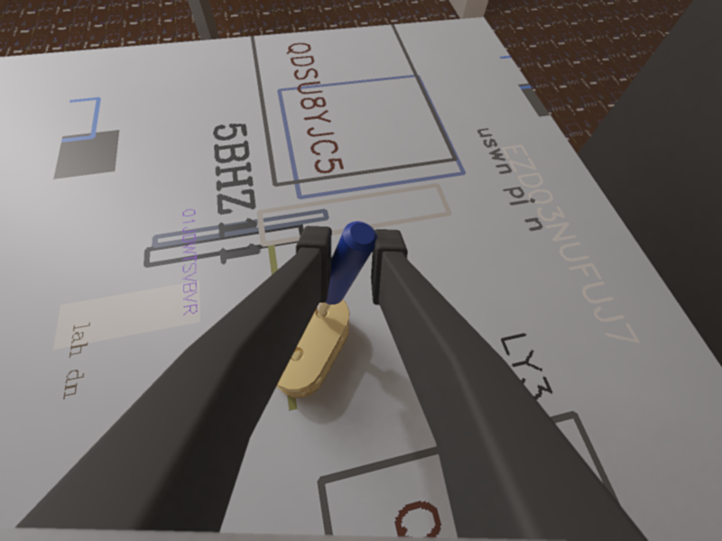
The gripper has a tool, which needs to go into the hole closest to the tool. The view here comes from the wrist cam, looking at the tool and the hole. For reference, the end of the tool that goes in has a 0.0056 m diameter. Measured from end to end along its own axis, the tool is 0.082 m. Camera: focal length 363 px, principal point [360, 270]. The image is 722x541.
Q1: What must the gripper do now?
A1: Swing the tool's rear end 13° left and 3° away from the camera, pivoting on its tip. Shift the tool 1.4 mm right and 1.7 mm away from the camera. Then guide it straight in.
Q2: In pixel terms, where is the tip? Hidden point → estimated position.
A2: [319, 314]
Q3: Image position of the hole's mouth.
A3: [322, 312]
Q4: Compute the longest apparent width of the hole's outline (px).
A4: 11
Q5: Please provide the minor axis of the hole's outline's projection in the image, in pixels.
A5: 10
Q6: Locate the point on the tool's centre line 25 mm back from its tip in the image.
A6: [329, 296]
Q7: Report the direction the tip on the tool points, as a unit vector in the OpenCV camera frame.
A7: [-0.27, 0.45, 0.85]
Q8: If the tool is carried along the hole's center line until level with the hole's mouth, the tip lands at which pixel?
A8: [319, 315]
